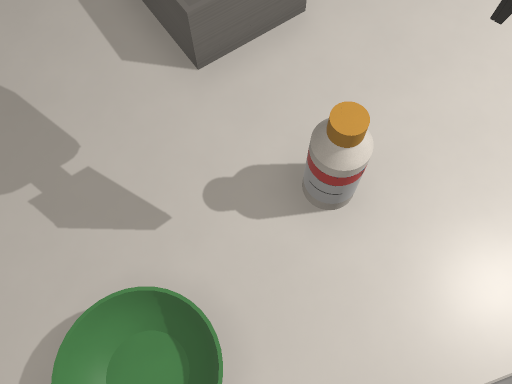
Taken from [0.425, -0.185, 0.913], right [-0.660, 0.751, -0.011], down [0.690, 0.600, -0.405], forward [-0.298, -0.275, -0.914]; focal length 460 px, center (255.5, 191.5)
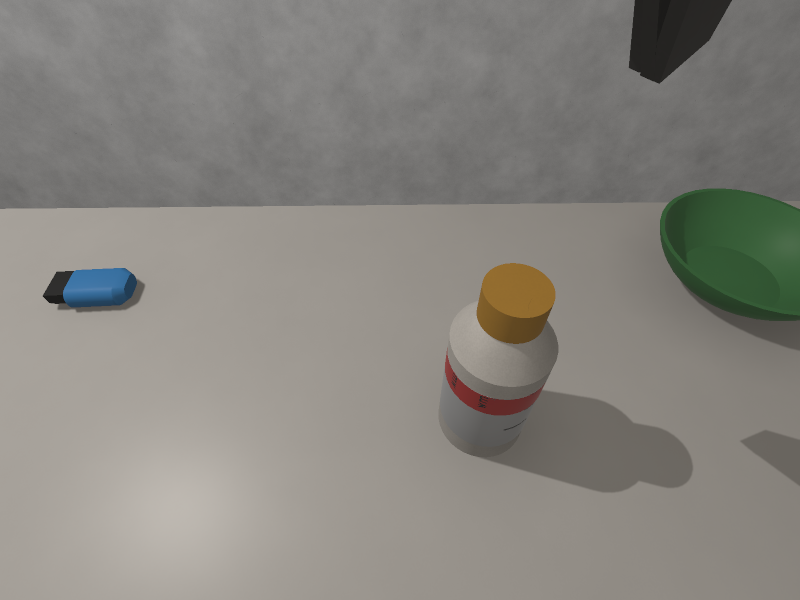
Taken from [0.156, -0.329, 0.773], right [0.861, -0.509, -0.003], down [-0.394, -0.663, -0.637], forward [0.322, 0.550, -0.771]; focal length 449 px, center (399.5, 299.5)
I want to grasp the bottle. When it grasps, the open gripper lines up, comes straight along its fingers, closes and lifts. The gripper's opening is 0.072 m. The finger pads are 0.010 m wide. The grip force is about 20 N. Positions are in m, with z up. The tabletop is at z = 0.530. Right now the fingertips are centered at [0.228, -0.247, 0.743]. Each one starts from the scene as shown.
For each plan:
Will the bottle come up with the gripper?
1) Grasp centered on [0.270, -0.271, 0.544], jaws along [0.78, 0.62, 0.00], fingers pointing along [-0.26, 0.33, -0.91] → No.
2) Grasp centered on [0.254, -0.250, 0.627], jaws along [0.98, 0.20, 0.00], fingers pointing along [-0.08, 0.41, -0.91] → Yes.
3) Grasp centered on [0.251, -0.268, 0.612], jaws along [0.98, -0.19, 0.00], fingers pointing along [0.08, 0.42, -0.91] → No.
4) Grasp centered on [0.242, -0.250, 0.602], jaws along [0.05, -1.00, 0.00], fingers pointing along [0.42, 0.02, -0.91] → Yes.
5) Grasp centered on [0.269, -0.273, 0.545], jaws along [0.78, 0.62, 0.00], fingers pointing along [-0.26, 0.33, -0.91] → No.
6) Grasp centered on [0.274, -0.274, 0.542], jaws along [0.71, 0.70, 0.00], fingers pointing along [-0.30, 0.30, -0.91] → No.
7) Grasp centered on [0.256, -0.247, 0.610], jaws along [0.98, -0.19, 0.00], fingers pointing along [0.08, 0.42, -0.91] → Yes.
